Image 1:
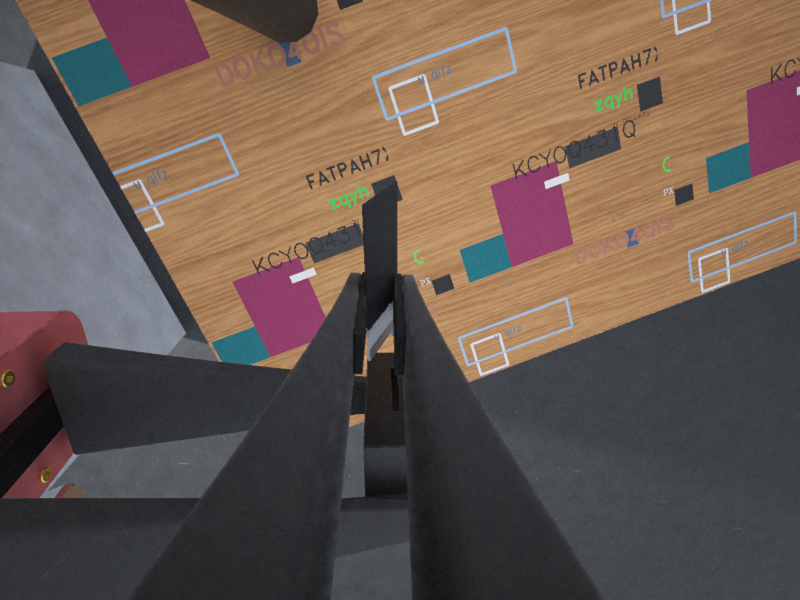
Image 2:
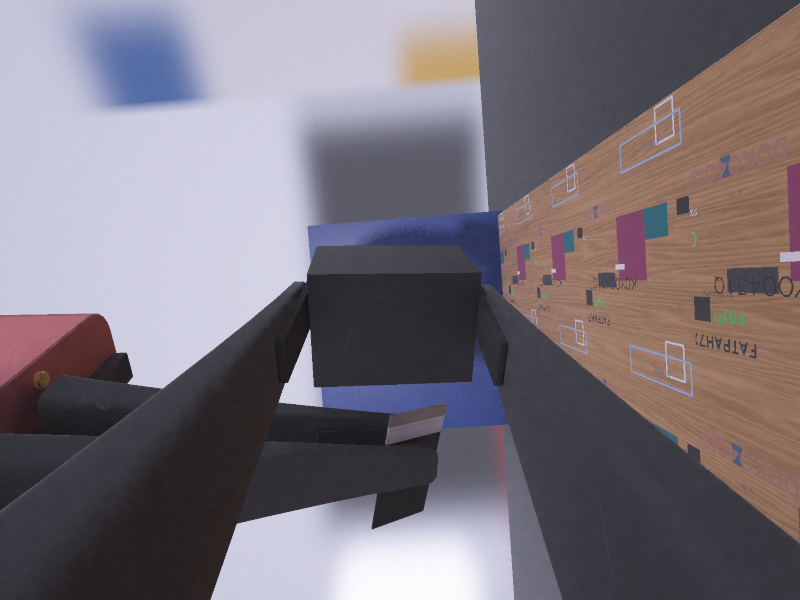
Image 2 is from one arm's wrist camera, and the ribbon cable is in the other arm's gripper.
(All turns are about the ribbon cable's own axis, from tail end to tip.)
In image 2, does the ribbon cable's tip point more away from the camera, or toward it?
toward

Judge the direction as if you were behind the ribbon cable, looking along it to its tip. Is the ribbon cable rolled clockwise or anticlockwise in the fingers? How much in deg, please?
23° clockwise
